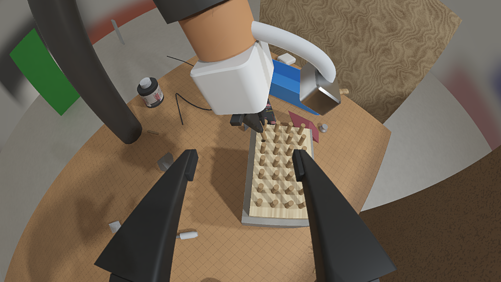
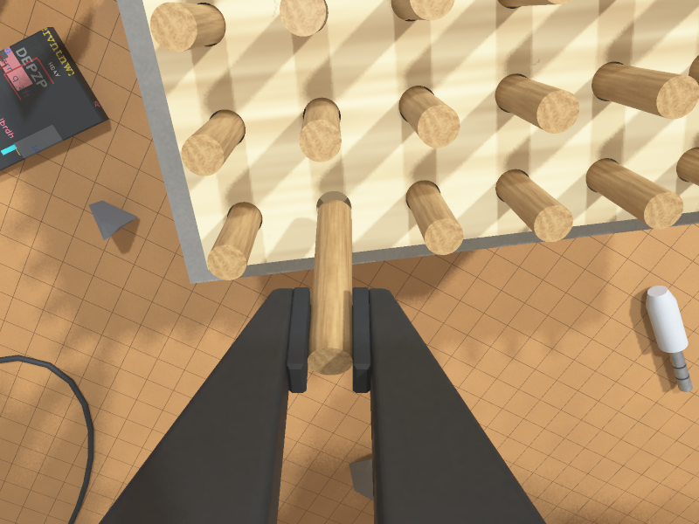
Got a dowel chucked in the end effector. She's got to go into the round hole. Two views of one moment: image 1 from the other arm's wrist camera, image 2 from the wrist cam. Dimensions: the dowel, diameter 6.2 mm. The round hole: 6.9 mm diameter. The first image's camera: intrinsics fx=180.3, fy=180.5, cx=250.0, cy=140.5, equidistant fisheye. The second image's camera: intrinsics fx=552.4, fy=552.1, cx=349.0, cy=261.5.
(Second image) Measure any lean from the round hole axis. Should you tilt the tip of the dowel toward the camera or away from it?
away
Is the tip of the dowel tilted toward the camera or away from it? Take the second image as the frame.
toward
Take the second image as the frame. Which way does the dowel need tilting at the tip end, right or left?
Left
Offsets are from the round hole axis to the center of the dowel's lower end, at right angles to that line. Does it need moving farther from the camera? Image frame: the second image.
Yes.
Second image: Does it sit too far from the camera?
No.
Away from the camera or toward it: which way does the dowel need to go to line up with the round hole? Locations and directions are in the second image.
away
